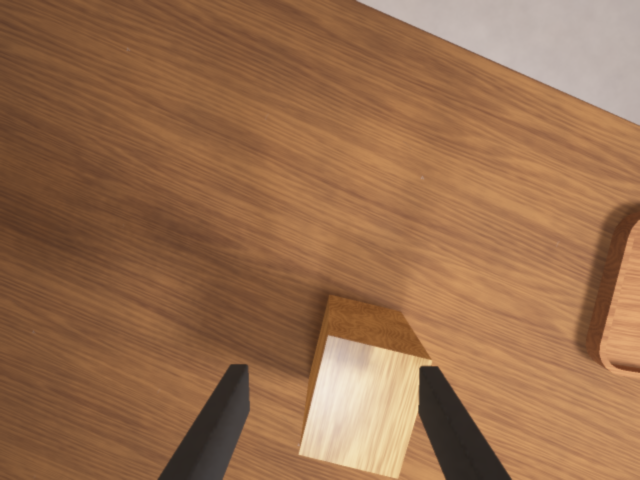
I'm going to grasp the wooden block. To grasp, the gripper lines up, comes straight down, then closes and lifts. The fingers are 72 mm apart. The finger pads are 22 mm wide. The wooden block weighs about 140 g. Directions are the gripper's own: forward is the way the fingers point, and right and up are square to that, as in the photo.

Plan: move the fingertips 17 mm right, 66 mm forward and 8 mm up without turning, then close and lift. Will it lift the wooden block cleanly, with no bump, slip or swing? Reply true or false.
true

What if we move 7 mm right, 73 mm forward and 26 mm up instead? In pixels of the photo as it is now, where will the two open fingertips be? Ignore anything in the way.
(287, 286) and (399, 286)

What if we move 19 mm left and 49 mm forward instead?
(238, 340) and (361, 341)

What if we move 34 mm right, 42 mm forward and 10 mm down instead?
(329, 363) and (459, 364)

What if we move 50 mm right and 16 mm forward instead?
(362, 369) and (516, 370)
